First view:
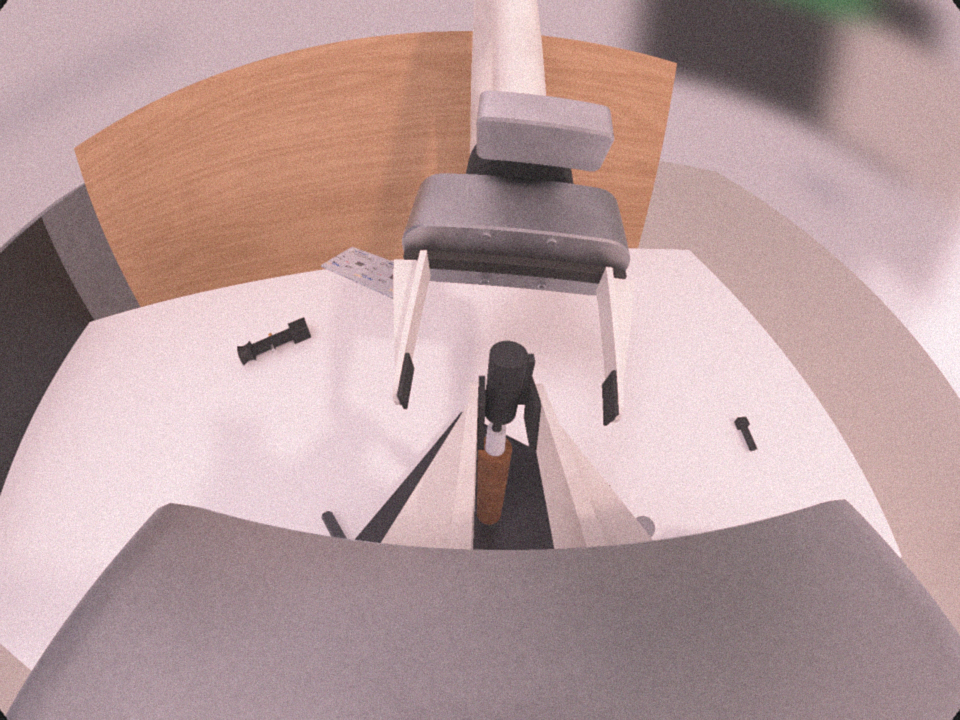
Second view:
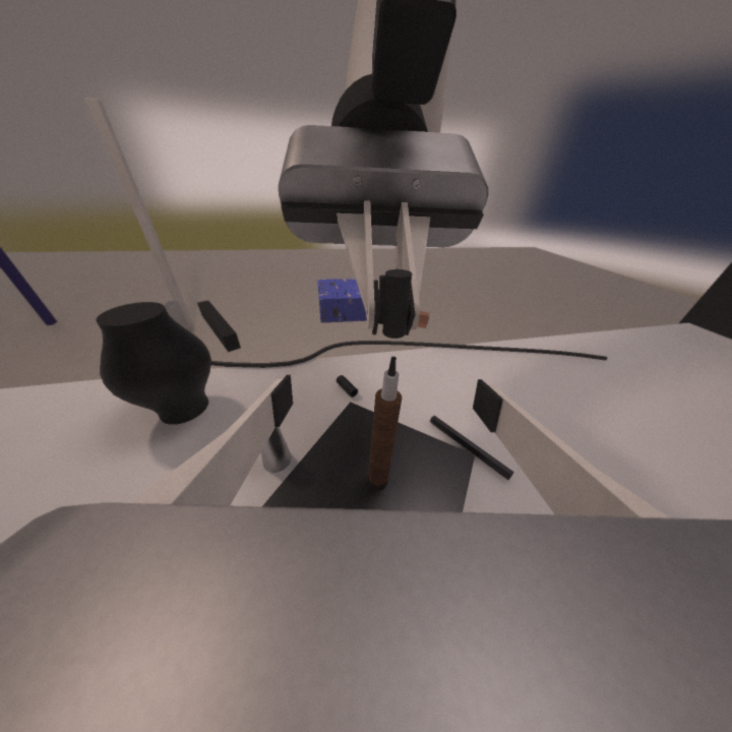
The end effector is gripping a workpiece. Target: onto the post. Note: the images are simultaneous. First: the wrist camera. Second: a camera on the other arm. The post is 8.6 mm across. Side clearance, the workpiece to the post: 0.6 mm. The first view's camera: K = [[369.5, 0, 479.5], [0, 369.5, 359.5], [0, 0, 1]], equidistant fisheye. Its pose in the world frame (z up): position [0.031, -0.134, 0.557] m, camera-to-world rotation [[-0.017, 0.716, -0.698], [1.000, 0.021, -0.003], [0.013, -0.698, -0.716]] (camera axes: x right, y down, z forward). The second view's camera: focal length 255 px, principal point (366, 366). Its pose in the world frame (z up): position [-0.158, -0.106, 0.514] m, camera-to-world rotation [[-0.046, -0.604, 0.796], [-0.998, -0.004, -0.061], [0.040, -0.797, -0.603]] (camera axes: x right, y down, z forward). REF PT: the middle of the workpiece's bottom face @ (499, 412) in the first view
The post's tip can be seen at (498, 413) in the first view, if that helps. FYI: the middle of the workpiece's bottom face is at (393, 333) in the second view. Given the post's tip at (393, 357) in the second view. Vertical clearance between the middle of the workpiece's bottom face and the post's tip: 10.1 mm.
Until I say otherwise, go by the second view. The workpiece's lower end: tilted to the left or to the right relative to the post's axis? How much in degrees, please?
Right, 2 degrees
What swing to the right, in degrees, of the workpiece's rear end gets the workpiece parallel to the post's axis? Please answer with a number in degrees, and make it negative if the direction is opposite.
2
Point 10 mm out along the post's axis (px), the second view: (395, 340)
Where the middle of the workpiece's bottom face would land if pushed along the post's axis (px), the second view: (391, 349)
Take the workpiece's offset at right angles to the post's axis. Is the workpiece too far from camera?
Yes
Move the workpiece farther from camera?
No
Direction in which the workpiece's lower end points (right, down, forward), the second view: [0.00, 0.80, 0.60]
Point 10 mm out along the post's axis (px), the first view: (499, 397)
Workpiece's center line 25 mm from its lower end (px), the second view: (397, 283)
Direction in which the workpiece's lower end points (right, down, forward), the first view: [-0.05, 0.69, 0.72]
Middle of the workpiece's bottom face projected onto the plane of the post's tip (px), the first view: (498, 427)
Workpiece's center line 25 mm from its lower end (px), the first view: (507, 364)
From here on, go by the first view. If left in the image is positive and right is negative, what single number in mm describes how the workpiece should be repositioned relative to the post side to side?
+0.6 mm
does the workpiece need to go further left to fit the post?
yes
